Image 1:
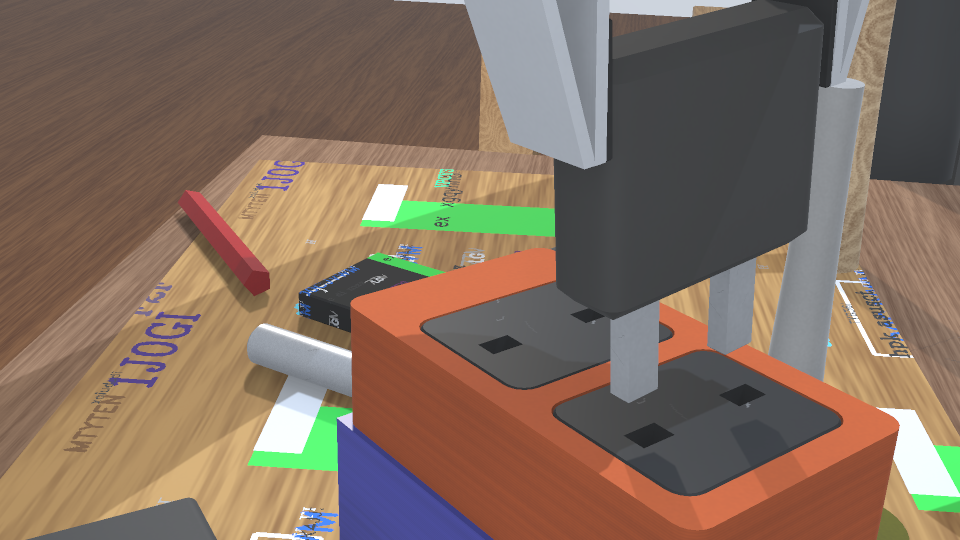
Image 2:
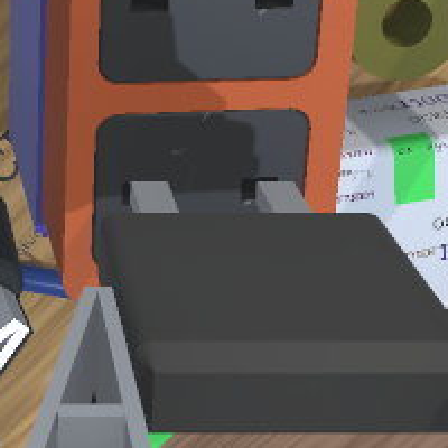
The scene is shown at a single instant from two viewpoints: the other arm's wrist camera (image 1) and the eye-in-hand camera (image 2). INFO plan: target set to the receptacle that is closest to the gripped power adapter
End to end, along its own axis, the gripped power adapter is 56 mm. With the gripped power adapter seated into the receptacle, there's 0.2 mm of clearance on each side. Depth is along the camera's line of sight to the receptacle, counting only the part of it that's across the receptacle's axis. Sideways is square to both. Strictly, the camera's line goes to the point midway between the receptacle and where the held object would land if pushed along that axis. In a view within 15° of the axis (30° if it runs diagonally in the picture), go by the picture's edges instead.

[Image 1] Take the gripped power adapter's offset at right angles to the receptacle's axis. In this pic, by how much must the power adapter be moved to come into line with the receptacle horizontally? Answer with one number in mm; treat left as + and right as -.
-3.1 mm
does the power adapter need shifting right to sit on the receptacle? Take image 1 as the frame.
yes
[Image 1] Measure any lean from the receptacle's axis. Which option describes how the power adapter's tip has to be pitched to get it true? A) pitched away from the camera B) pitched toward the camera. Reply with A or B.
B
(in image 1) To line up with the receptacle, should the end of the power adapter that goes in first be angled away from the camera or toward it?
toward
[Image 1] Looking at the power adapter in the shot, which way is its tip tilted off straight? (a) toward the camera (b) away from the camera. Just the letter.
b
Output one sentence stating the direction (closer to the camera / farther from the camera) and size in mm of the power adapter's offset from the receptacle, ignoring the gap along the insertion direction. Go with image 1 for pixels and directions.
The power adapter is 2.2 mm farther from the camera.
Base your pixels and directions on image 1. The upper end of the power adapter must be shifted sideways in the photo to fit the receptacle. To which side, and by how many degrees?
Right, 4°
